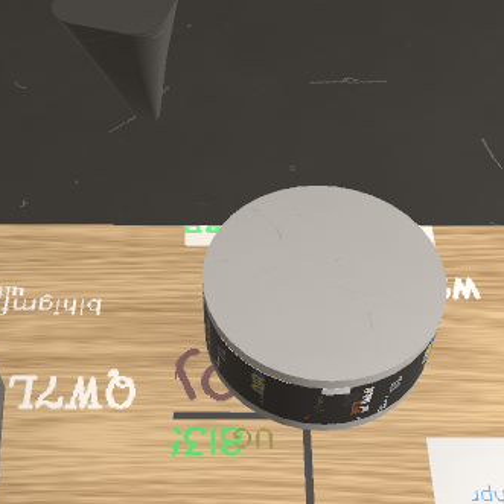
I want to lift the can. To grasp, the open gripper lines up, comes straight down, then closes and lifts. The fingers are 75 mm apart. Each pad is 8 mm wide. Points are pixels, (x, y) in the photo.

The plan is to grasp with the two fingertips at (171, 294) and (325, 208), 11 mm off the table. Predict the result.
It slips out as the fingers close.
